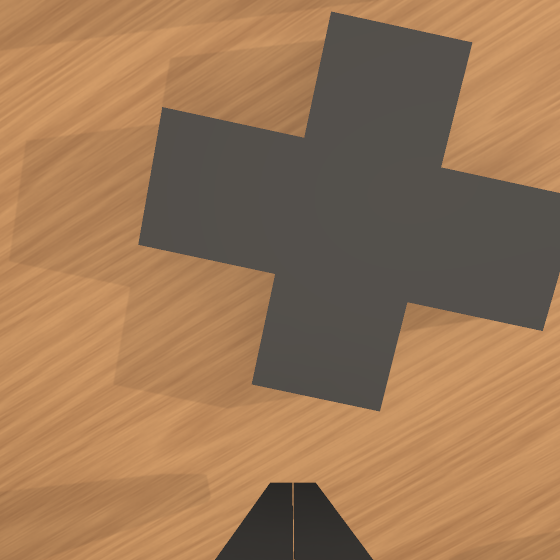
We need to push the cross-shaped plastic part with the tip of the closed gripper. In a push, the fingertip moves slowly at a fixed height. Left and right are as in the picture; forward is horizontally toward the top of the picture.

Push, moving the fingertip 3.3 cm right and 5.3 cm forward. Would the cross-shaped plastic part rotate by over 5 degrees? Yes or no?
Yes

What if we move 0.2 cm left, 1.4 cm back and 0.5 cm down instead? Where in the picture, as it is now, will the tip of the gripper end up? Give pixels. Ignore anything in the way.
(286, 536)
